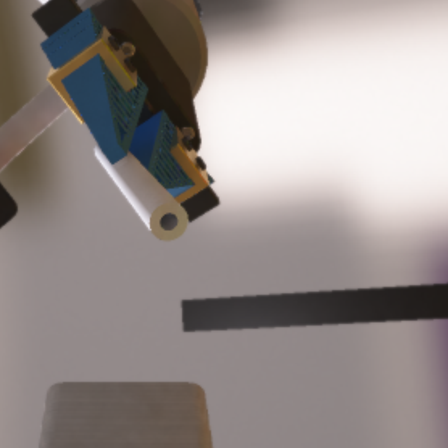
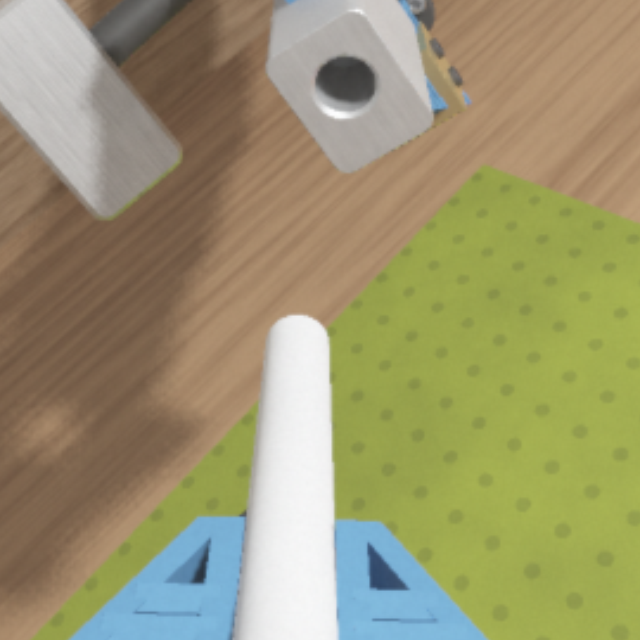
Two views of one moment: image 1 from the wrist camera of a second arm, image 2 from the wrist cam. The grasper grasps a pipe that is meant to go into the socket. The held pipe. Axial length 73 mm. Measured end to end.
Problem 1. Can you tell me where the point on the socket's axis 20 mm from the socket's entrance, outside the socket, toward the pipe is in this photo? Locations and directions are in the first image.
[116, 354]
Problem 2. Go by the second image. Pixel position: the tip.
[297, 344]
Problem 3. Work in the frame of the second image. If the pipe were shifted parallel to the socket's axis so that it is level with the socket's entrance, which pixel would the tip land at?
[303, 180]
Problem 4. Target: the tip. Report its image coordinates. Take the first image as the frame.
[168, 221]
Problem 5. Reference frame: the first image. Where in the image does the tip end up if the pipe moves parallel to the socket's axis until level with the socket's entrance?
[184, 351]
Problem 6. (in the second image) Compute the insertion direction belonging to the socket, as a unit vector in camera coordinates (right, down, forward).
[-0.01, -0.45, 0.89]
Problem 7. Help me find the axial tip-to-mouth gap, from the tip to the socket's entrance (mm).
45.0
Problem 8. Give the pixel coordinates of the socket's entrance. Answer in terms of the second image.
[345, 86]
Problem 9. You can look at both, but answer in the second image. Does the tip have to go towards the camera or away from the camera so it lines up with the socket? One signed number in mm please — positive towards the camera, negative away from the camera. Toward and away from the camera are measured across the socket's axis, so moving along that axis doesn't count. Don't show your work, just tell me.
17.4
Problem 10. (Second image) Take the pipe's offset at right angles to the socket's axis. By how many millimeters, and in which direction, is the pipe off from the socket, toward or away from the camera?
17.4 mm away from the camera
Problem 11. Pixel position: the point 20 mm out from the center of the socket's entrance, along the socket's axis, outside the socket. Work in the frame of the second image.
[347, 142]
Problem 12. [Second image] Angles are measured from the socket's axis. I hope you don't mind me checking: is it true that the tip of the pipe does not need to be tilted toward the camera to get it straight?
No
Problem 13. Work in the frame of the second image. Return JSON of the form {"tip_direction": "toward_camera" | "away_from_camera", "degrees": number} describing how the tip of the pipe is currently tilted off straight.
{"tip_direction": "away_from_camera", "degrees": 14}
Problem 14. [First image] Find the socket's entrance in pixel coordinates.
[115, 429]
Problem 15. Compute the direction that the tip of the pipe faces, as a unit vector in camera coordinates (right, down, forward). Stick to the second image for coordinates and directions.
[-0.02, -0.22, 0.97]
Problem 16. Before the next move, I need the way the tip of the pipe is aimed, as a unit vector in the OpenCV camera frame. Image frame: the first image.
[0.20, 0.31, -0.93]
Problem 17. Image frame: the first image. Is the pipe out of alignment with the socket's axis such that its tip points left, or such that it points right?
Right
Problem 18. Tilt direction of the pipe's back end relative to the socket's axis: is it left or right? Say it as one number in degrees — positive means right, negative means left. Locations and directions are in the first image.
-12
